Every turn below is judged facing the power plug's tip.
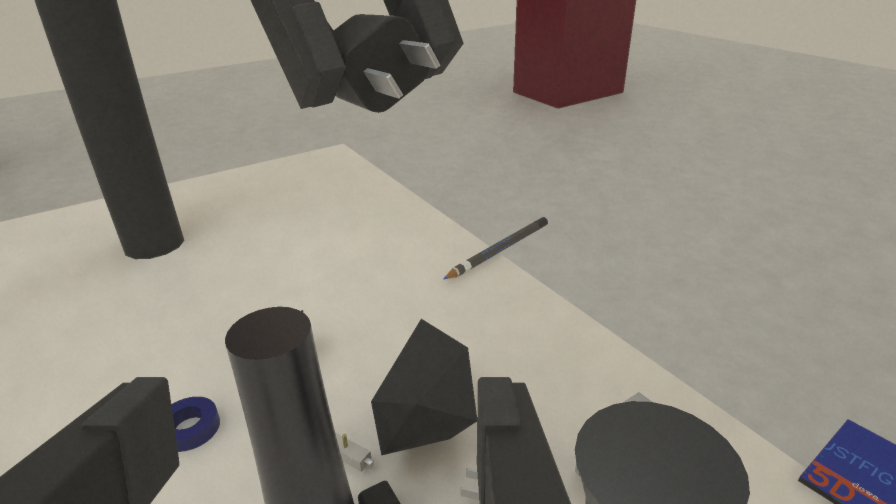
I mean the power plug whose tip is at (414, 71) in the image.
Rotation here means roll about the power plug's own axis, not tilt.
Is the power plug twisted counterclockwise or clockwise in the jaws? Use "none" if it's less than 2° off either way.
counterclockwise
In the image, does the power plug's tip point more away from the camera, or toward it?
toward
